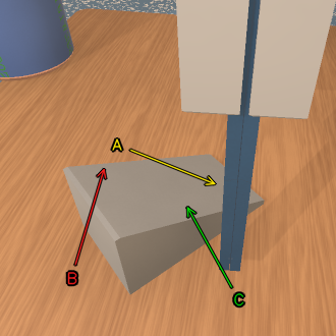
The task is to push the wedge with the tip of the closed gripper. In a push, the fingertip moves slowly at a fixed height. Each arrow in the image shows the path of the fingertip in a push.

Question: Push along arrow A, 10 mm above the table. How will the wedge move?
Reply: It slides, and turns clockwise by about 40° (seen from above).
